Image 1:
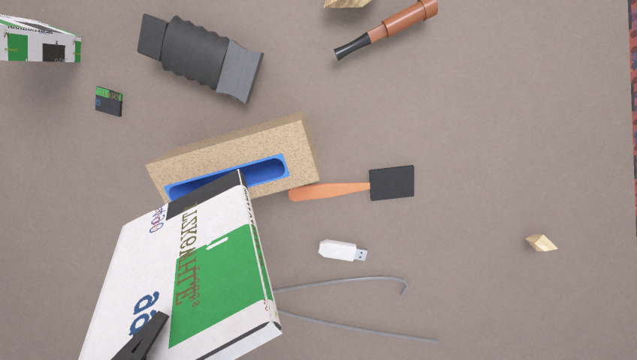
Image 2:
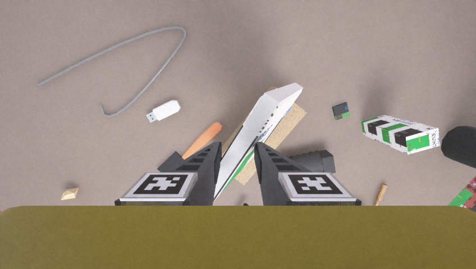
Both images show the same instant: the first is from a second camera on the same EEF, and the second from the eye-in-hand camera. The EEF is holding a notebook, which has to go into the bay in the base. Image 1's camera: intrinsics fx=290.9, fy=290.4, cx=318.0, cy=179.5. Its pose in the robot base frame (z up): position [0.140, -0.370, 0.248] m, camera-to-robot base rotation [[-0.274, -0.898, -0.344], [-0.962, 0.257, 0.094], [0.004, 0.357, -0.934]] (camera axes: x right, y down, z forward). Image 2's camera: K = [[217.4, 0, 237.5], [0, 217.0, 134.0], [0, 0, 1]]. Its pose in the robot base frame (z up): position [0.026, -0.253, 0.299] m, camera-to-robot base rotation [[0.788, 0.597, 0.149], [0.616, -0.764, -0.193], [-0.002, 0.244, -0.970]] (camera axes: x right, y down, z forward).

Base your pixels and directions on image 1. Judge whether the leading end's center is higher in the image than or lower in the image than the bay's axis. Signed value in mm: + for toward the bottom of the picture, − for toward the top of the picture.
8

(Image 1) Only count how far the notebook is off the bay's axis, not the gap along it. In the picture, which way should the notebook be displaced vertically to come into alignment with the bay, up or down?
Up

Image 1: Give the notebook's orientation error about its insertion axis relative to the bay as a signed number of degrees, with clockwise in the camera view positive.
-6°

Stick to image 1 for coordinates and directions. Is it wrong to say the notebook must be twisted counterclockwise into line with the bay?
Yes

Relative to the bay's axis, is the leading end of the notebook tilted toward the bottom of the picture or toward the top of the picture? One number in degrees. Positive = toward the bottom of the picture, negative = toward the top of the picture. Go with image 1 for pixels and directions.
-11

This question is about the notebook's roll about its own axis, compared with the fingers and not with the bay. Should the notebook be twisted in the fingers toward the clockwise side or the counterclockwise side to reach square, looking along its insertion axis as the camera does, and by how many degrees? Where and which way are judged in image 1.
the counterclockwise side, 32 degrees
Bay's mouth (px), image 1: (226, 181)
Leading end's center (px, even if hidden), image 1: (186, 201)
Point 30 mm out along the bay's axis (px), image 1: (212, 198)
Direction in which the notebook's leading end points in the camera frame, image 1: [-0.32, -0.51, 0.80]
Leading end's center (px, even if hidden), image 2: (275, 119)
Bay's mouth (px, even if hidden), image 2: (260, 133)
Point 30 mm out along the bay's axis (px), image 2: (263, 140)
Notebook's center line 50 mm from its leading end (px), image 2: (262, 130)
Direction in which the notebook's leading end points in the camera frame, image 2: [0.37, -0.26, 0.89]
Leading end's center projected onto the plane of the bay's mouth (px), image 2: (272, 116)
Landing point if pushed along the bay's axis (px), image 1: (196, 191)

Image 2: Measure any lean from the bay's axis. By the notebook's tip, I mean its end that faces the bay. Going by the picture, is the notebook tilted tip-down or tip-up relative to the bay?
tip-up

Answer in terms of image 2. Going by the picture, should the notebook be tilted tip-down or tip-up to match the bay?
tip-down
